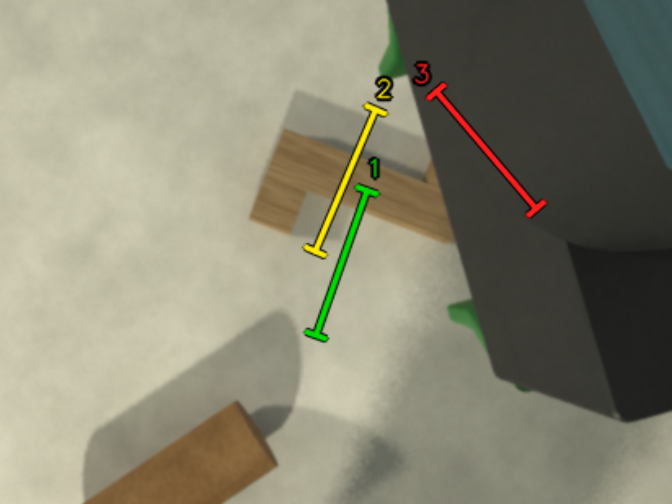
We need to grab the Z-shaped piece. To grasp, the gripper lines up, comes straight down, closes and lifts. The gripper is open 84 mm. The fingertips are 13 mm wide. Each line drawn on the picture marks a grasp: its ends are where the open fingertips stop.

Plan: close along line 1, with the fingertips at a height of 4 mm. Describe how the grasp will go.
A finger hits the Z-shaped piece on the way in.
